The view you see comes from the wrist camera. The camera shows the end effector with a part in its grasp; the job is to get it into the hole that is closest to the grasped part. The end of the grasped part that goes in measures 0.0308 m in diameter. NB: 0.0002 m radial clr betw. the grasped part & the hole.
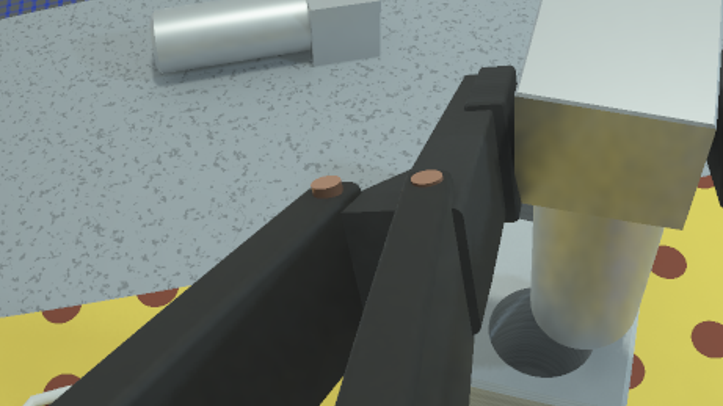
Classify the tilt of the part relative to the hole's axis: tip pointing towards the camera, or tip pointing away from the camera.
away
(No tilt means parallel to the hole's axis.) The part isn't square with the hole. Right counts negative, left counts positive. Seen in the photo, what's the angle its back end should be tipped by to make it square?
-3.5°
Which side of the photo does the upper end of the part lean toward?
The left.
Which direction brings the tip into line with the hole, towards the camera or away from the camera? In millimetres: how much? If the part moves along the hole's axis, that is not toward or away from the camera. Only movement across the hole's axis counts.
7 mm towards
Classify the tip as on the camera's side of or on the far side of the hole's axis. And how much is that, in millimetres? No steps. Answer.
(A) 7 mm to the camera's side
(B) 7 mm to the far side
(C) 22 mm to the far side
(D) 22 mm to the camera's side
B
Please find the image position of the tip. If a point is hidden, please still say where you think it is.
(584, 302)
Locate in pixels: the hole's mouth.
(542, 330)
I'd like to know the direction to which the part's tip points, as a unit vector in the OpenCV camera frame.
[0.00, 0.62, 0.79]
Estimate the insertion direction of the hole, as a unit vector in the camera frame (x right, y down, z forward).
[-0.11, 0.74, 0.67]
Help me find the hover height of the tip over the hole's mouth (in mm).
10
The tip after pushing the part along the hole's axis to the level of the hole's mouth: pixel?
(578, 321)
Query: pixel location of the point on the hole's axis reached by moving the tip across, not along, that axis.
(547, 312)
